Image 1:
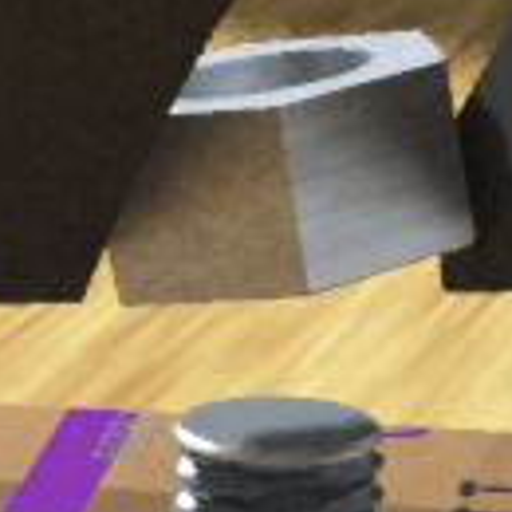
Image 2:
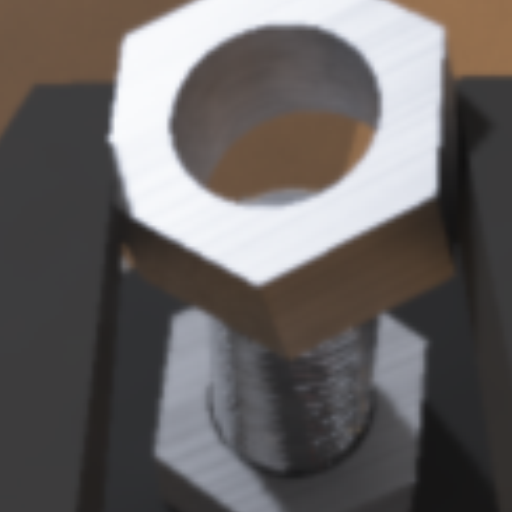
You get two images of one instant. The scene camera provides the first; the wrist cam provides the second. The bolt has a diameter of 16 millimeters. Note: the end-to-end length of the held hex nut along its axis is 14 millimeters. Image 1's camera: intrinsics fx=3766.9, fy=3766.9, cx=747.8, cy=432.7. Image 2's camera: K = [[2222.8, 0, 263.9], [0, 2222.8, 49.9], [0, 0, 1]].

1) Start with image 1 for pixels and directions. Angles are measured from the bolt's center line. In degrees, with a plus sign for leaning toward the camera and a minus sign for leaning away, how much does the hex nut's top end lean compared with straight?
-2°

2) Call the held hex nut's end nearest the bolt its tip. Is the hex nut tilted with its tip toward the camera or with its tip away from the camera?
It's tilted 2° with its tip toward the camera.

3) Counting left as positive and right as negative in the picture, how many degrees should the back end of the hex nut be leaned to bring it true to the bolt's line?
-11°

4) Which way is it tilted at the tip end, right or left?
right

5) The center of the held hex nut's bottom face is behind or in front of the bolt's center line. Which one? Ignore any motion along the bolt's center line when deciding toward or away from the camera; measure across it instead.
Behind
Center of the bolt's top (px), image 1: (278, 423)
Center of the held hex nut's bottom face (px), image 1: (289, 255)
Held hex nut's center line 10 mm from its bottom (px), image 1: (266, 122)
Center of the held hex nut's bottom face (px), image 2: (303, 198)
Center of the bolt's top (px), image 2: (294, 266)
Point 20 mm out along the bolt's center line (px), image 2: (296, 163)
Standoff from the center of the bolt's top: 12.6 mm
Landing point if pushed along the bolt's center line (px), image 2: (302, 260)
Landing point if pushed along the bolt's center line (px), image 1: (286, 420)
